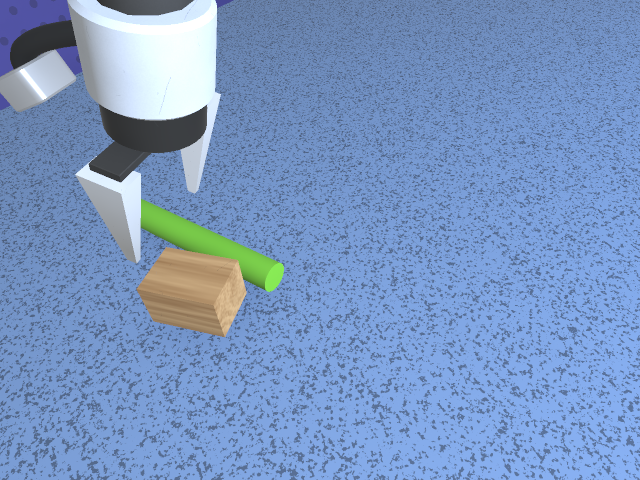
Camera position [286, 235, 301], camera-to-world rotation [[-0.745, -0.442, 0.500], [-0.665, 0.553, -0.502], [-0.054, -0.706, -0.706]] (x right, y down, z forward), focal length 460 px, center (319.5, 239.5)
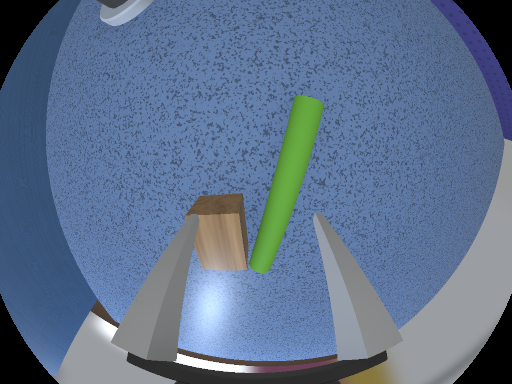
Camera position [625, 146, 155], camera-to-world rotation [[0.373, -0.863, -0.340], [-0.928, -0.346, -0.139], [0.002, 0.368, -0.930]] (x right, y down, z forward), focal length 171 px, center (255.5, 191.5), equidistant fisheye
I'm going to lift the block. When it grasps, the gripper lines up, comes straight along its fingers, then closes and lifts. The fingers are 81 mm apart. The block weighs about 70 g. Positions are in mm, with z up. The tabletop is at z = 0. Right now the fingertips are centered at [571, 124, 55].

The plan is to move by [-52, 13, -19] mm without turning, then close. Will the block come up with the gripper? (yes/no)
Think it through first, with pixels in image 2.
Open fingertips: [180, 244] and [265, 247]
Their height above the table: 36 mm
Way in: clear.
The fingers overlap it by 6 mm from their tips.
Width at the pads: 44 mm
Once gripped, the pads press on it head-on.
Weight: about 70 g
Center of mass: [221, 232]
The pads can hold that.
Answer: yes

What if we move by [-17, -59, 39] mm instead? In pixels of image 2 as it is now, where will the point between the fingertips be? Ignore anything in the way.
[330, 292]

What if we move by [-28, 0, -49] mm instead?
[245, 215]

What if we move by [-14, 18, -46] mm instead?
[232, 198]
